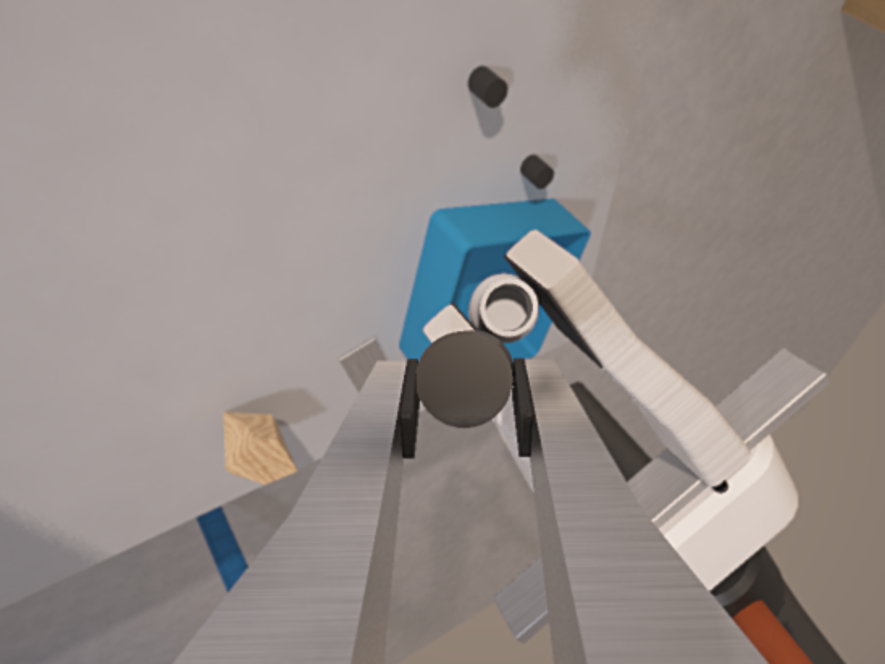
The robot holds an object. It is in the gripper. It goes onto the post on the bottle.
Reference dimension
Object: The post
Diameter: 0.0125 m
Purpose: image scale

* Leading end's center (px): (472, 372)
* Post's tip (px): (509, 307)
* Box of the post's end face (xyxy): [480, 278, 538, 336]
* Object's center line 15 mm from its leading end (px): (465, 377)
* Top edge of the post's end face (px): (509, 278)
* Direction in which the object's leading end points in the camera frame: [0.07, -0.10, 0.99]
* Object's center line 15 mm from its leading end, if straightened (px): (473, 378)
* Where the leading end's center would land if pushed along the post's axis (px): (472, 371)
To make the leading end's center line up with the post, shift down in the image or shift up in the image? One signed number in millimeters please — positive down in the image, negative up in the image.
-14
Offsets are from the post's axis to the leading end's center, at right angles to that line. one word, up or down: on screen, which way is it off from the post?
down
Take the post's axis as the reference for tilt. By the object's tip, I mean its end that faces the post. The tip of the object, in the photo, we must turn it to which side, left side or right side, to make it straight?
left
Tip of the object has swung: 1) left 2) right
2
